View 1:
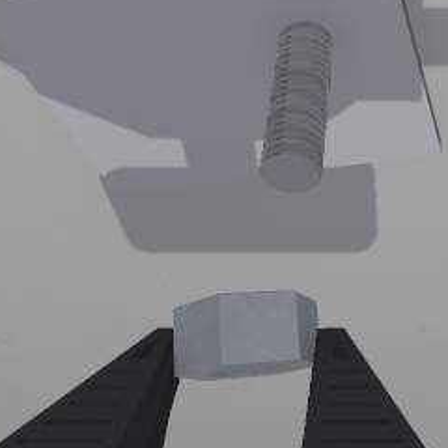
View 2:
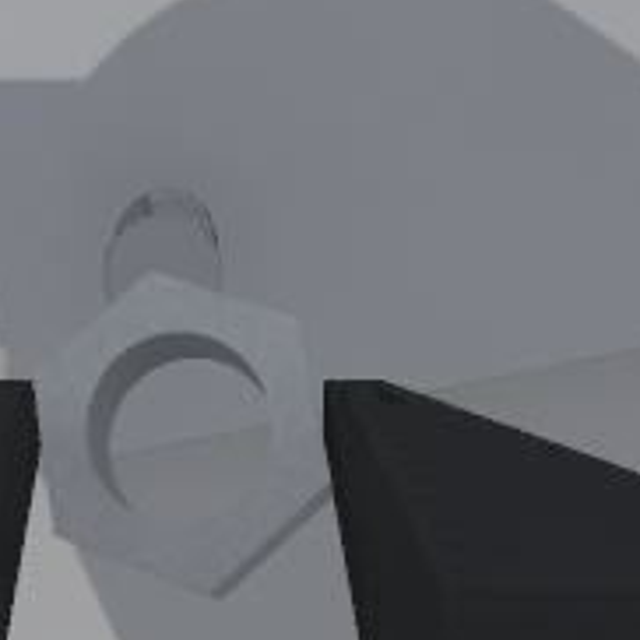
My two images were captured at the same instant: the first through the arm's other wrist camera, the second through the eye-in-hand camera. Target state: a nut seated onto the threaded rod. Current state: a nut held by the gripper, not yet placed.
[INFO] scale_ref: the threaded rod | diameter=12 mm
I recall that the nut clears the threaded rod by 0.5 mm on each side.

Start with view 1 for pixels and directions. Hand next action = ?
Swing the nut's rear end 11° left and 19° toward the camera, pivoting on its leading end. Shift the nut 4.5 mm right and 8.0 mm away from the camera. Then push it straight on.

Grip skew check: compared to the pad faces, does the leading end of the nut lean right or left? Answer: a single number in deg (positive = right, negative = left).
-7
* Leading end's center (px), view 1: [246, 304]
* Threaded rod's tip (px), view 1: [290, 175]
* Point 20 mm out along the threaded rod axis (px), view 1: [279, 266]
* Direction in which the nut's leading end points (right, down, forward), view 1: [-0.12, -0.94, 0.32]
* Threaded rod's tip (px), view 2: [162, 274]
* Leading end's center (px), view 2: [194, 445]
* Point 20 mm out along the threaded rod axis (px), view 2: [159, 304]
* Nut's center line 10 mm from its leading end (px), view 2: [178, 425]
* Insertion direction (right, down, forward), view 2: [0.00, 0.06, 1.00]
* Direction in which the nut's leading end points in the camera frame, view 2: [0.12, 0.40, 0.91]
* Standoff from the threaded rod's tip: 32.5 mm
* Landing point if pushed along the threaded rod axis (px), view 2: [191, 366]
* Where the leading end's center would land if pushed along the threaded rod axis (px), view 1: [269, 145]

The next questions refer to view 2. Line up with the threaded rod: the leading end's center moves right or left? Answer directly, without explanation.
Left

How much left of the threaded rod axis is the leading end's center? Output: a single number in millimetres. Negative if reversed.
-2.8
